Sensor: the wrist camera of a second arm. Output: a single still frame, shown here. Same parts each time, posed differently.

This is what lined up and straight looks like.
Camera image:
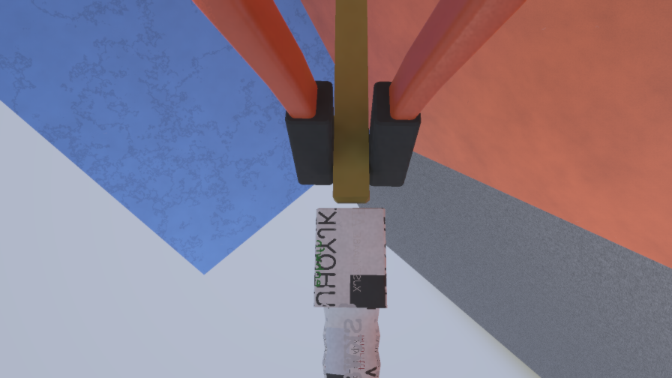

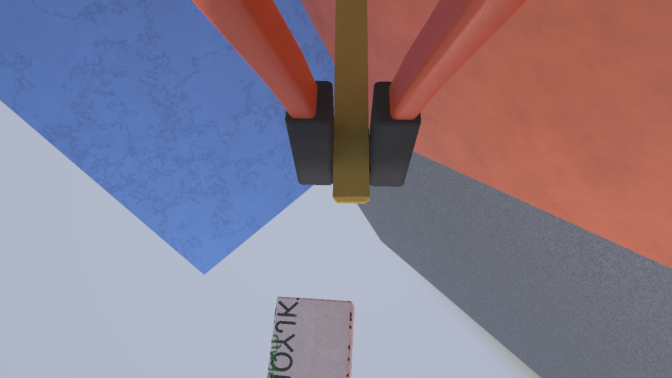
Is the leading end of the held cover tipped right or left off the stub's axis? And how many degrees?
Right, 3.3°
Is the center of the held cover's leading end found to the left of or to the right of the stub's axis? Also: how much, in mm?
Left, 7.4 mm
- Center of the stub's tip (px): [351, 202]
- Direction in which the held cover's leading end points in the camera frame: [0.07, -0.93, 0.37]

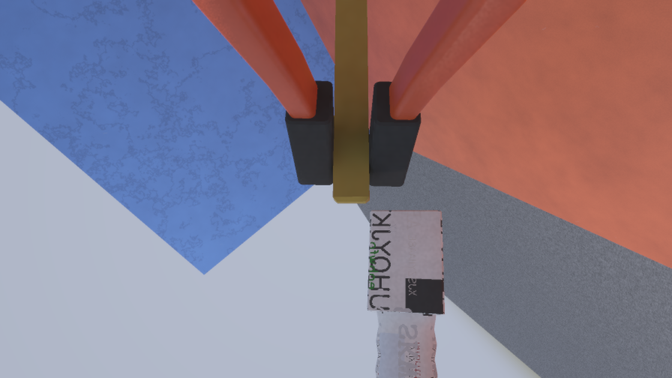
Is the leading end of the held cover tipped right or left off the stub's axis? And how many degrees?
Right, 2.4°
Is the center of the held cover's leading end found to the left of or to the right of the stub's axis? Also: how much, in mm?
Right, 12.7 mm
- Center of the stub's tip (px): [351, 202]
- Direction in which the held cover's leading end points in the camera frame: [0.06, -0.94, 0.33]

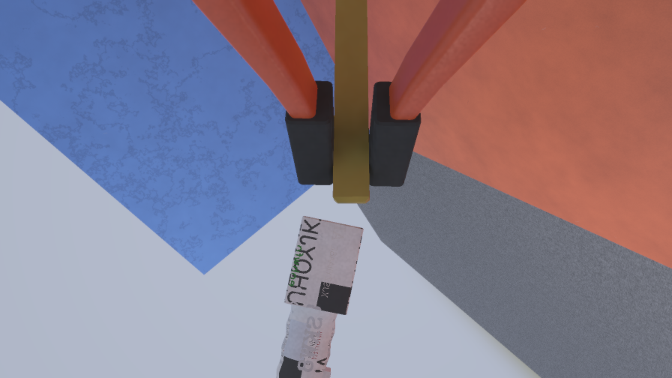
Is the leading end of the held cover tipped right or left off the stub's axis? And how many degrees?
Right, 11.1°
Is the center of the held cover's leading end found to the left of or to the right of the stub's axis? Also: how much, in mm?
Left, 4.7 mm
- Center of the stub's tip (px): [351, 202]
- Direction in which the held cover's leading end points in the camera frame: [0.20, -0.98, 0.09]
